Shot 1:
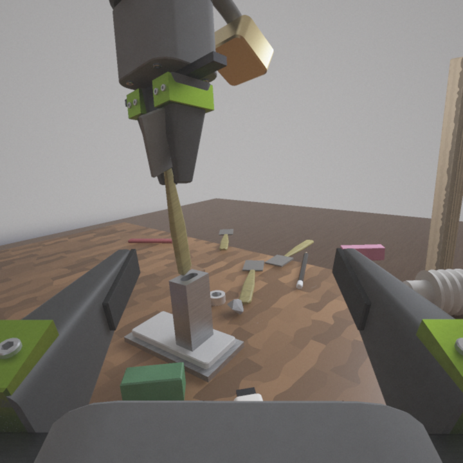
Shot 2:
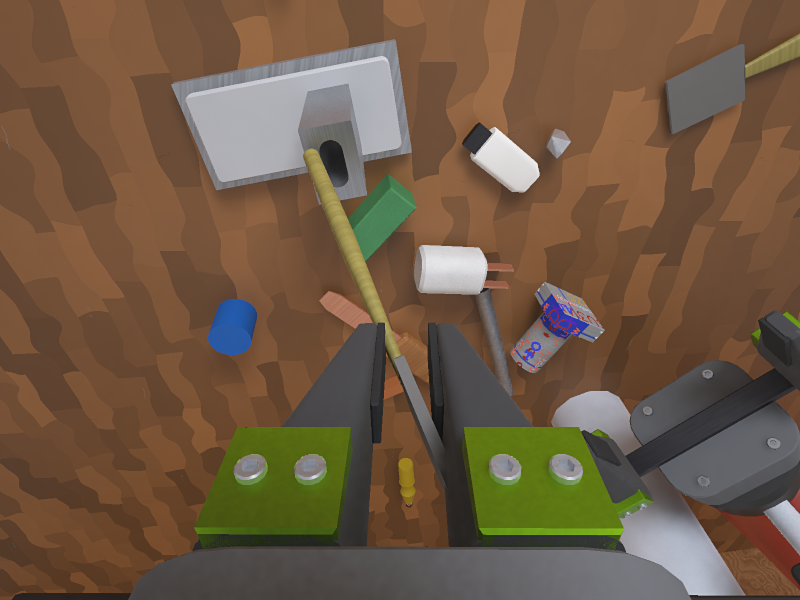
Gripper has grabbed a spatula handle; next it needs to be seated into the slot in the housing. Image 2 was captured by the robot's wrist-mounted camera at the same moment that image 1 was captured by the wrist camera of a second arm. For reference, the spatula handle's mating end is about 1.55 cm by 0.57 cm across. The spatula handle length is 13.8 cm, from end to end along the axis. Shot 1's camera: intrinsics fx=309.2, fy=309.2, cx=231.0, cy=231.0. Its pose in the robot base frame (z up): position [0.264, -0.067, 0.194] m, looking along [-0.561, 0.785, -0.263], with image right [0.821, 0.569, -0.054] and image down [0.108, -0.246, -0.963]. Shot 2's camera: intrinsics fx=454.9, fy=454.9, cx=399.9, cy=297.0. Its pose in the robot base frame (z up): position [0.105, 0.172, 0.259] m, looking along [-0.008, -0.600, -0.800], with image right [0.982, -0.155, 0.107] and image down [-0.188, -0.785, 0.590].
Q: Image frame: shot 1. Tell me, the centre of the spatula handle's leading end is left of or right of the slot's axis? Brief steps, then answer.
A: Leading end at [185, 272], slot at [189, 276]
Gap along the axis ≈ 1.6 mm
Pushed straight in, it lands at [185, 273]
Its miss has a component of 3.2 px left
Scale that way ≈ 1.16 px/mm
Offset = 3.2 / 1.16 = 2.8 mm
Answer: Left
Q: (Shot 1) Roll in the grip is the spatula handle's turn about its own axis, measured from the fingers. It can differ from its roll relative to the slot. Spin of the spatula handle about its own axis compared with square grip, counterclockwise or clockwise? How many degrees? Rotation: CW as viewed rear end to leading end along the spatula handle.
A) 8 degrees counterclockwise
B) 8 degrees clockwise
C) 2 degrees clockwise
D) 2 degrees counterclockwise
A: A
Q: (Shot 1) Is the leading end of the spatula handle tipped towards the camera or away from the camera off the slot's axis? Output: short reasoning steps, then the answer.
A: If it were straight, the spatula handle would be seen about 68° from end-on
It's seen about 48° from end-on
Its rear end leans 68 - 48 = 20° towards the camera, so its leading end points away from the camera
Answer: Away
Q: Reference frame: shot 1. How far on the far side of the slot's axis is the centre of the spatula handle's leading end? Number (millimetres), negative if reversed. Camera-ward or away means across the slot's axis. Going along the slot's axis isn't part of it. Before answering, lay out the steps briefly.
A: Shot 1: leading end at [185, 272], slot at [189, 276]
Shot 2: leading end at [312, 160], slot at [334, 164]
Let g be the gap along the axis, d the offset away from shot 1's camera, and s the offset to the right in shot 1
s ≈ -2.7 mm
In shot 1 it looks 4.5 mm out along the axis: 0.92 g + 0.39 d = 4.5
In shot 2 it looks -8.1 mm across the axis (right is positive): -0.87 d + 0.5 s = -8.1
Solving: g = 1.6 mm, d = 7.8 mm
Answer: 7.8
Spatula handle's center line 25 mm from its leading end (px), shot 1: [181, 250]
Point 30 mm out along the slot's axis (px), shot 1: [185, 243]
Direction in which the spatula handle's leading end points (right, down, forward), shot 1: [0.04, 0.81, 0.59]
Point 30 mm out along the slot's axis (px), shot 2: [333, 197]
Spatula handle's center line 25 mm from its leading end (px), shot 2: [329, 201]
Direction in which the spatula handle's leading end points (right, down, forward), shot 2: [-0.35, -0.74, 0.58]
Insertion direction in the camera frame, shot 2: [-0.11, -0.59, 0.80]
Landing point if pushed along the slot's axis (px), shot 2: [312, 159]
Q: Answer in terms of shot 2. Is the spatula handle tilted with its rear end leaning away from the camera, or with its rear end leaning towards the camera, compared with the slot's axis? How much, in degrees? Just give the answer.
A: Away, 12 degrees
